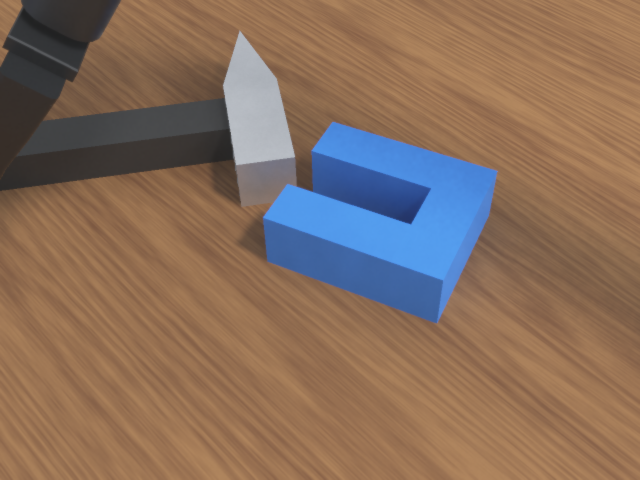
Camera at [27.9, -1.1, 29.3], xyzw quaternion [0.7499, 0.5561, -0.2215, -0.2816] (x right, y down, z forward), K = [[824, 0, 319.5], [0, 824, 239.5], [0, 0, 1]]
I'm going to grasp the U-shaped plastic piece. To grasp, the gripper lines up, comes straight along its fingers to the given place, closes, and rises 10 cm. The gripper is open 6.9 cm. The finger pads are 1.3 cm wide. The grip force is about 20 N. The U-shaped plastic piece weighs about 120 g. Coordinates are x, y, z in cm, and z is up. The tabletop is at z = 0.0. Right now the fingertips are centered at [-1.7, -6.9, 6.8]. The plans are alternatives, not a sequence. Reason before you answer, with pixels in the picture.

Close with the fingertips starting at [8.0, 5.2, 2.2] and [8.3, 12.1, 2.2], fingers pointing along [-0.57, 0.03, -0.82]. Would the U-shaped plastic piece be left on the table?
Open fingertips: [342, 302] and [499, 270]
Their height above the table: 2.2 cm
Way in: clear.
The fingers overlap it by 0.9 cm from their tips.
They meet a corner or a slope.
That's too steep for friction to hold.
Answer: Yes

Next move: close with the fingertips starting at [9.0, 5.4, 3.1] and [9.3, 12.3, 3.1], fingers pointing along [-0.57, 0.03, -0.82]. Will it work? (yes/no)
Open fingertips: [355, 305] and [517, 272]
Their height above the table: 3.1 cm
Way in: clear.
Between the pads: nothing. They close 0.4 cm short of it.
Answer: no
